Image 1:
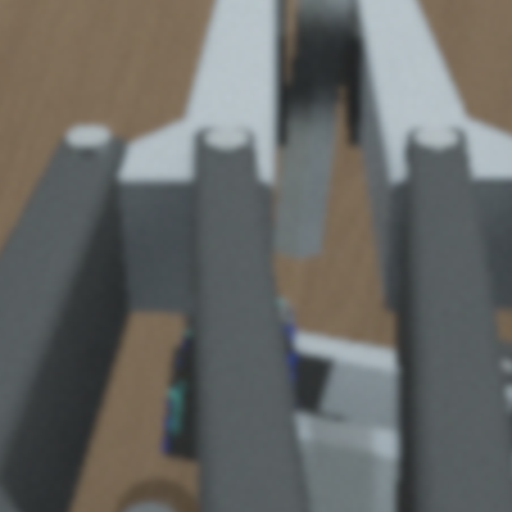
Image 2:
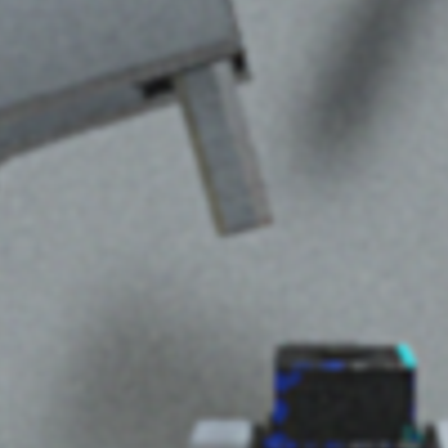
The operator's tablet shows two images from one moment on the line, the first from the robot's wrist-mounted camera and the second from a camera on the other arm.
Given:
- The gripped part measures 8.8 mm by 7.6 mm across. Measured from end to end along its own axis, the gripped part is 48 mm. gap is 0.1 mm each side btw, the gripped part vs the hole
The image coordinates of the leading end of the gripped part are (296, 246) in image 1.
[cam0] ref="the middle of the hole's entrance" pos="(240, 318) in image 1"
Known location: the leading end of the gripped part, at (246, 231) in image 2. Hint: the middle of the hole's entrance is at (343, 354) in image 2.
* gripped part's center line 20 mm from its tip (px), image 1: (308, 139)
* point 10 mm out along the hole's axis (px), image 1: (246, 266)
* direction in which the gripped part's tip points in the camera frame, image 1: [-0.09, 0.93, 0.37]
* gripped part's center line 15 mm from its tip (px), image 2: (218, 132)
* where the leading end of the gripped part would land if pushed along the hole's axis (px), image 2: (247, 363)
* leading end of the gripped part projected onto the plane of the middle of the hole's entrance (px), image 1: (280, 354)

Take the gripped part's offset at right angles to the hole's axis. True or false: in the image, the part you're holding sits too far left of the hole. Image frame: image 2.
True

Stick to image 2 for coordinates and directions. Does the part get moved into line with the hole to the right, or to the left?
right

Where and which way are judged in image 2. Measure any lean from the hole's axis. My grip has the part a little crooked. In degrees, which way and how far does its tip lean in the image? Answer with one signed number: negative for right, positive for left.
-16°

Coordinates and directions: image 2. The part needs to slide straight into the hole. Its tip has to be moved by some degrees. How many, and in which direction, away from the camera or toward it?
3 degrees, away from the camera.

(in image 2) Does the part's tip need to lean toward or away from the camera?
It needs to lean away from the camera.

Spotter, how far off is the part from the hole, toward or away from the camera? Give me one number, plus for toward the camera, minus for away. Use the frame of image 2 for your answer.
+6.6 mm

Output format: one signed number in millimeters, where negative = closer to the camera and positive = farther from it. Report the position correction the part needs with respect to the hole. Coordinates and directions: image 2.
6.6

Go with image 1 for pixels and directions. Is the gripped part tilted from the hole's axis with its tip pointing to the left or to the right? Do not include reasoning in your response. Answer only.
right

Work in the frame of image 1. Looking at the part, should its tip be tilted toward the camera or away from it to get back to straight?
toward
